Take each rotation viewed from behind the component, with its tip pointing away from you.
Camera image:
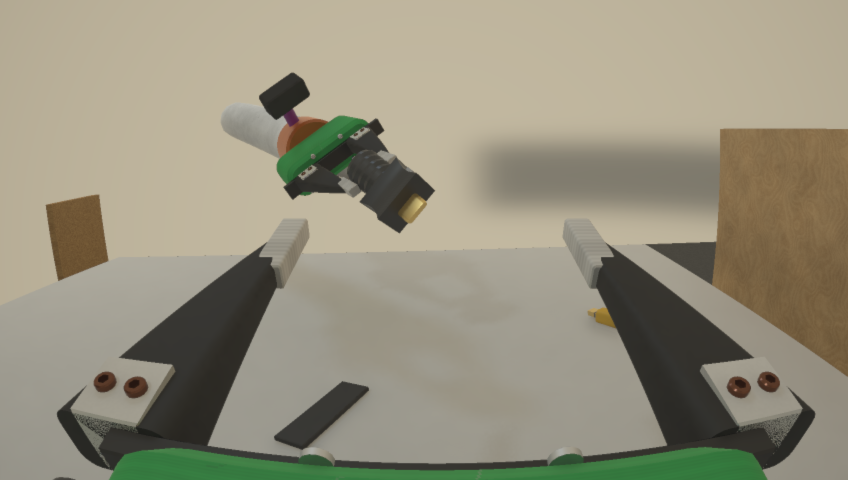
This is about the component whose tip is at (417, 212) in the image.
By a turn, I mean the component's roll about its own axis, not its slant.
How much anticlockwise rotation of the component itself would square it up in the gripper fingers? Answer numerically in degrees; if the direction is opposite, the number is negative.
18.8
